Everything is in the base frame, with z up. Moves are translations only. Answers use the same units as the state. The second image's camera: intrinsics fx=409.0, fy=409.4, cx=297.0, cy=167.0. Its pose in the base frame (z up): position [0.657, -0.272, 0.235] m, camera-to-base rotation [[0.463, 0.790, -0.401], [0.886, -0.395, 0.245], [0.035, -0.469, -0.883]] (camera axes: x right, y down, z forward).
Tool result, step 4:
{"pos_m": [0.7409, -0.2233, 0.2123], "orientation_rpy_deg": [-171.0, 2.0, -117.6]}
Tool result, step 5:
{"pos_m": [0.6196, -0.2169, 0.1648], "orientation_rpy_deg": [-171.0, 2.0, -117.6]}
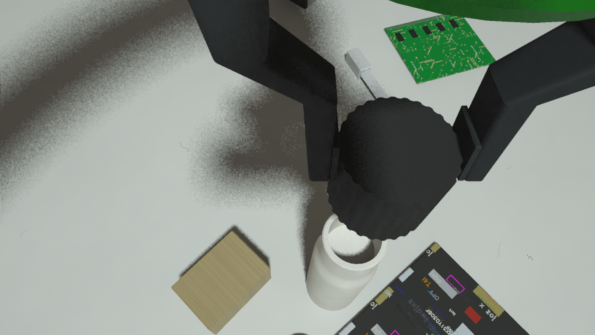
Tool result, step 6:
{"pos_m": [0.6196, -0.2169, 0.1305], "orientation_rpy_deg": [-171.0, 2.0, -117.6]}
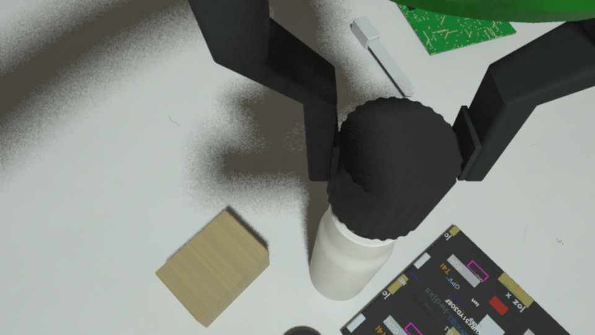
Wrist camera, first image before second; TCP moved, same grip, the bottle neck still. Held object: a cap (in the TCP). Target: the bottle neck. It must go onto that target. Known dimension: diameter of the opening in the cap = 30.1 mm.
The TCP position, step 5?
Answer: [0.6196, -0.2169, 0.1648]

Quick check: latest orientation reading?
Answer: [-171.0, 2.0, -117.6]

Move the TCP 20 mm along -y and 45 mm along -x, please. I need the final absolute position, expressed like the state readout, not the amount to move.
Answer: [0.5746, -0.2369, 0.1305]
